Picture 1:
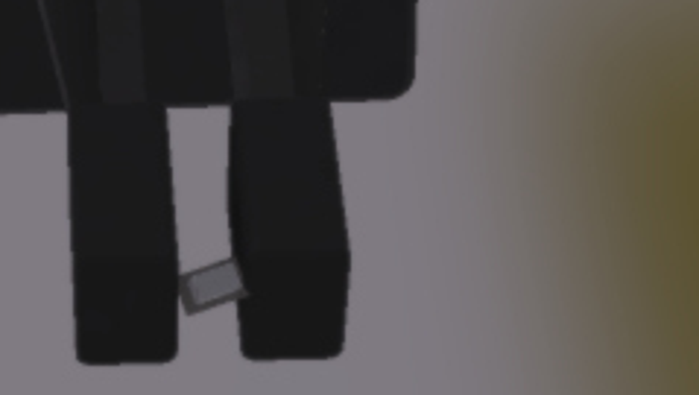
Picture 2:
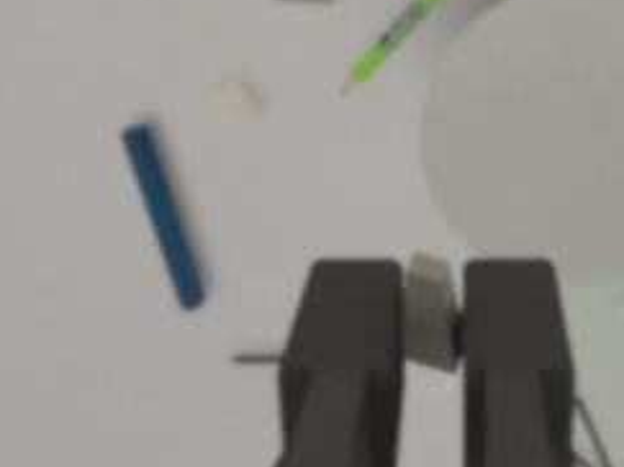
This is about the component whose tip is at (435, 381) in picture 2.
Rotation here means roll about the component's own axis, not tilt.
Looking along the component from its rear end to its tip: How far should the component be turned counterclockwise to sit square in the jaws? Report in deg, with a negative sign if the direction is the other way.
18
